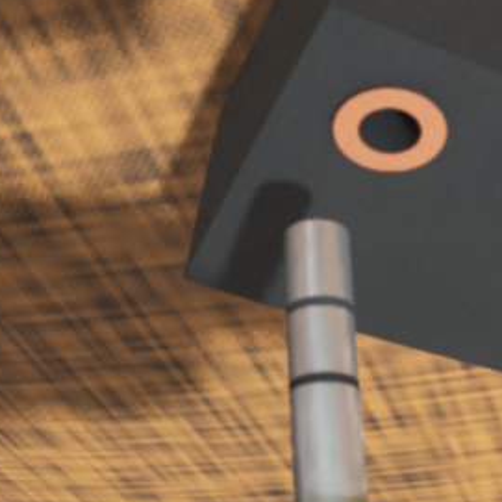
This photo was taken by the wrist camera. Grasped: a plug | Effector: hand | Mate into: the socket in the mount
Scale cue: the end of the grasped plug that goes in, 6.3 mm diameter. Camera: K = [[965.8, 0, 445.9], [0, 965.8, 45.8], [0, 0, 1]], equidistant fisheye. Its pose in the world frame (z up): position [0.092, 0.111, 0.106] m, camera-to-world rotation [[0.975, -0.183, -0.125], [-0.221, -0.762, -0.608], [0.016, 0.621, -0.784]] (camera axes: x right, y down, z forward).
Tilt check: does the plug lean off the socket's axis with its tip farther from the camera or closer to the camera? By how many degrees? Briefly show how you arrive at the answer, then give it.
If it were straight, the plug would be seen about 49° from end-on
It's seen about 60° from end-on
Its back end leans 60 - 49 = 11° farther from the camera, so its tip points closer to the camera
So: Closer, 11°

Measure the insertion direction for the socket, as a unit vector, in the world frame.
[0.00, 0.00, -1.00]

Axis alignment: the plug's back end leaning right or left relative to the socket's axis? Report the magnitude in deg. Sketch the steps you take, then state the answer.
Tip at (316, 227)
20 mm back along its center line: (325, 420)
If it were straight, that would be at (299, 402)
The difference has a component of 26.4 px right
At about 11.54 px/mm, that's 26.4 / 11.54 = 2.3 mm
Its back end leans asin(2.3 / 20) = 7° that way, so its tip points left
So: Right, 7°

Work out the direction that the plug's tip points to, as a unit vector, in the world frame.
[-0.05, 0.21, -0.98]

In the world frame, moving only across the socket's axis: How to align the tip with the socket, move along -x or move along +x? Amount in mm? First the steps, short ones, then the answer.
Move right ≈ 6.7 mm, along [0.94, -0.33, 0.00]
Move farther from the camera ≈ -4.2 mm, along [-0.33, -0.94, 0.00]
x: 6.7 × 0.94 + -4.2 × -0.33 = 7.7 mm
So: +x, 7.7 mm

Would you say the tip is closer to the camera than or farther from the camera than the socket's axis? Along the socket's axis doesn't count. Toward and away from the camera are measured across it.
Farther
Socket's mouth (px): (389, 131)
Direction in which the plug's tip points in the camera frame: [-0.11, -0.76, 0.64]
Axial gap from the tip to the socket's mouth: 10.2 mm
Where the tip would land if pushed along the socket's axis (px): (324, 154)
